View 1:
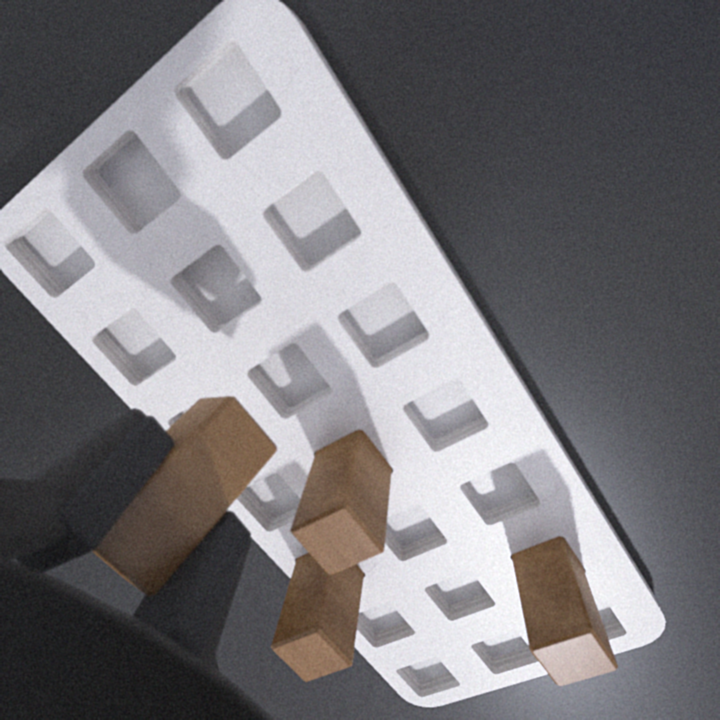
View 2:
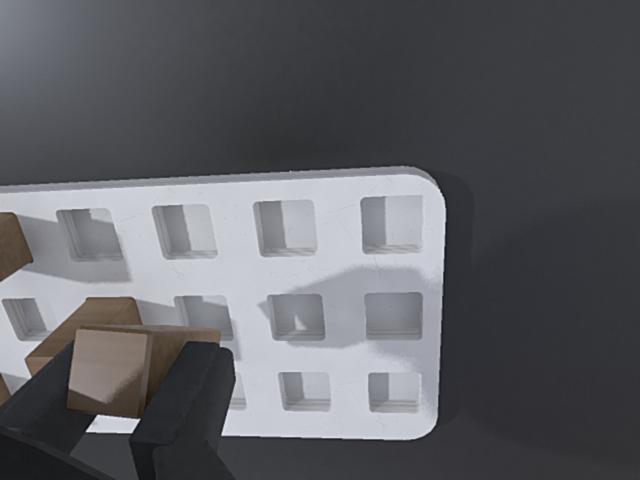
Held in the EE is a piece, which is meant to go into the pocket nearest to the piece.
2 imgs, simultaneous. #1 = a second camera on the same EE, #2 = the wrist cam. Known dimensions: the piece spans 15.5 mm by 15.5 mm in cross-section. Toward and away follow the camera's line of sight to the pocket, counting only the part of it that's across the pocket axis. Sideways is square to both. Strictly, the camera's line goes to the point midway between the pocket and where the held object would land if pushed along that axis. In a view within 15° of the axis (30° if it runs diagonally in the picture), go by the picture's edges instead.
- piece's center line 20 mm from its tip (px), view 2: (148, 364)
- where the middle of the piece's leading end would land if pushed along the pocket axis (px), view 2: (216, 310)
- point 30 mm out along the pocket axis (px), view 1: (252, 453)
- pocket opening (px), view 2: (204, 318)
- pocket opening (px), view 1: (289, 382)
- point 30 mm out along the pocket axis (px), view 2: (163, 389)
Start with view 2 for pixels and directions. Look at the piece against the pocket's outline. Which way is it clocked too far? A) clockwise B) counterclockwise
A
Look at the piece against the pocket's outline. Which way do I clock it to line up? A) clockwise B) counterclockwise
B
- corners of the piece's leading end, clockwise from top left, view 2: (167, 327), (219, 331), (213, 389), (161, 383)
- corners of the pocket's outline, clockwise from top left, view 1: (244, 372), (295, 341), (334, 392), (283, 420)
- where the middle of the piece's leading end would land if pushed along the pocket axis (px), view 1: (268, 374)
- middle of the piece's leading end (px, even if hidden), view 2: (190, 357)
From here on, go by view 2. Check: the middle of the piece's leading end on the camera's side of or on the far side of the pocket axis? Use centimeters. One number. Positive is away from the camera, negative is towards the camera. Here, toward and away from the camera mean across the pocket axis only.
-0.51
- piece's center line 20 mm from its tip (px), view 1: (168, 497)
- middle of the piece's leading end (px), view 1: (239, 421)
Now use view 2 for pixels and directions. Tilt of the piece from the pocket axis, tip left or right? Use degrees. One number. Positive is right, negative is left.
21
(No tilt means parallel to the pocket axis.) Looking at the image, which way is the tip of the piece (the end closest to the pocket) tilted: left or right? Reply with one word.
right
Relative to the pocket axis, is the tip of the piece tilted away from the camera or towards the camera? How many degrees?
away, 29°
